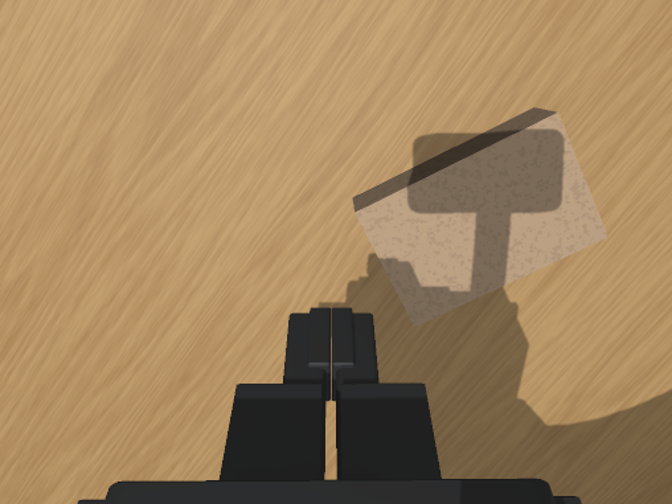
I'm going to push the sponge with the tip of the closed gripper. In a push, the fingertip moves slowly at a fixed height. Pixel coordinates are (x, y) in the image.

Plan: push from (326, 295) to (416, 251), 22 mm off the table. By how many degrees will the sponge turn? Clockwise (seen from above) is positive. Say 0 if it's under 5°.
0
